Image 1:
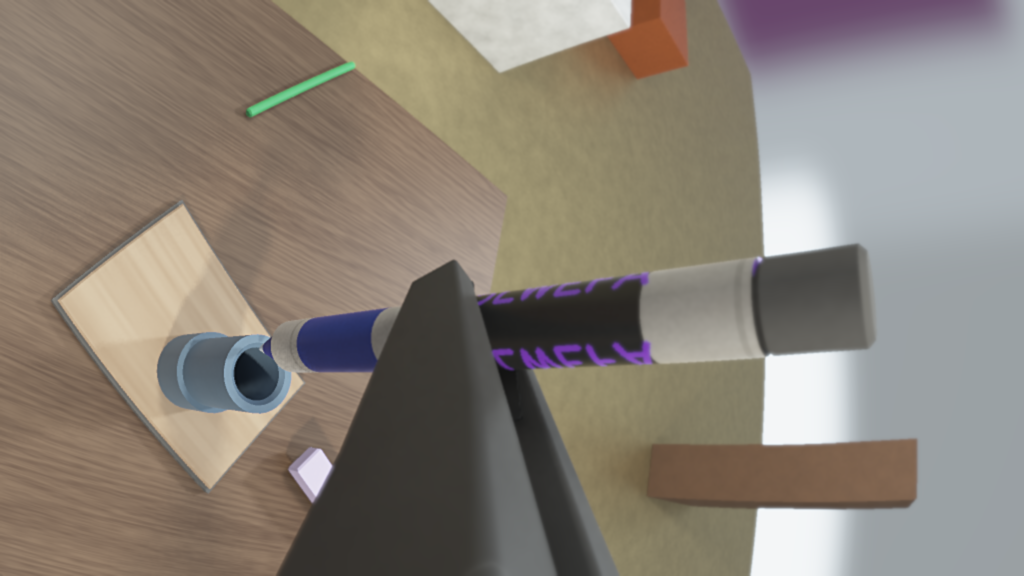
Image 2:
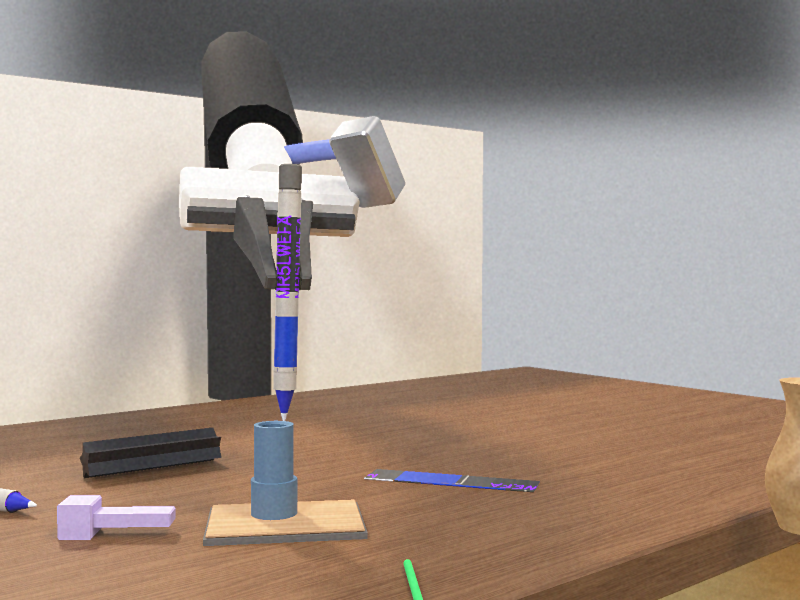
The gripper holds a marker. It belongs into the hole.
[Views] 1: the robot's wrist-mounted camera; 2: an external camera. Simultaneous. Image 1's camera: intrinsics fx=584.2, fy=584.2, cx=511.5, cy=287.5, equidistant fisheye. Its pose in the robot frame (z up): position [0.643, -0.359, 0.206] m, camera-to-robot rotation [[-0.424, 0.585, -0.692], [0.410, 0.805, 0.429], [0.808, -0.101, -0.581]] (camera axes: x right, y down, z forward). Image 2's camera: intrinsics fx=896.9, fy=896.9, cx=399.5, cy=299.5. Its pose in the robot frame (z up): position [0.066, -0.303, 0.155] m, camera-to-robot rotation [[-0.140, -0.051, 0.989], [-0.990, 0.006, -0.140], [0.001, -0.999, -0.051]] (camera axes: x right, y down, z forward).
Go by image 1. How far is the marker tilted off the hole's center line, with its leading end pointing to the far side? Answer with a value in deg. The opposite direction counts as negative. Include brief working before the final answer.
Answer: Leading end at x=261, y=348
50 mm back along its center line: x=367, y=341
If it were straight, that would be at x=375, y=342
The difference has a component of 7.5 px to the near side
At about 3.55 px/mm, that's 7.5 / 3.55 = 2.1 mm
Its tail end leans asin(2.1 / 50) = 2° that way, so its leading end points to the far side
=> 2

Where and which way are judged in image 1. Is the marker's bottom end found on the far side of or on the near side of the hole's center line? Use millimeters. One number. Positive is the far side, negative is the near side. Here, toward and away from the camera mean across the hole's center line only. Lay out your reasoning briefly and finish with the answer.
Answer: Image 1: leading end at x=261, y=348, hole at x=258, y=374
Image 2: leading end at x=284, y=420, hole at x=273, y=424
Let g be the gap along the axis, d the offset away from image 1's camera, and s the offset downward in image 1
s ≈ -7.2 mm
In image 1 it looks 0.6 mm out along the axis: 0.49 g + 0.87 d + 0.04 s = 0.6
In image 2 it looks 1.9 mm out along the axis: 0.98 g - 0.14 d + 0.12 s = 1.9
Solving: g = 2.7 mm, d = -0.5 mm
=> -0.5
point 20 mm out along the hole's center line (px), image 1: x=296, y=374
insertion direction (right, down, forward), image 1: [-0.81, 0.10, 0.58]
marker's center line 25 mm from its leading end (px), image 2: x=285, y=376
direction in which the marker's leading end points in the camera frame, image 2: [-0.03, 1.00, 0.02]
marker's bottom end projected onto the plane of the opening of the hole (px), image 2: x=284, y=425
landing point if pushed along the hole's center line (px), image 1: x=256, y=348

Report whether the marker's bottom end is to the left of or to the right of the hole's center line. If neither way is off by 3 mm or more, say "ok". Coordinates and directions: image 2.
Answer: right

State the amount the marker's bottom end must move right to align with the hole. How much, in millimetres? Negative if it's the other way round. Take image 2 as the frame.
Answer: -5.8

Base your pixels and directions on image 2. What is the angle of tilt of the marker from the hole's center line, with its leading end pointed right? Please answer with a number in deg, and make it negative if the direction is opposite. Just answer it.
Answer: -2

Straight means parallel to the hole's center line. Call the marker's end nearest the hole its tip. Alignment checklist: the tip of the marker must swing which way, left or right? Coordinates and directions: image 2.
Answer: right
